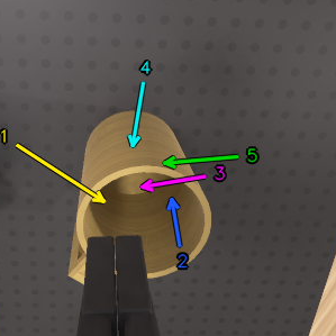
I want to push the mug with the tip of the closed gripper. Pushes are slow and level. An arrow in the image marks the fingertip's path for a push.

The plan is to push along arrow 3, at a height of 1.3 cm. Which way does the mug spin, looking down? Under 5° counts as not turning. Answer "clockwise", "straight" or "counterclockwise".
clockwise
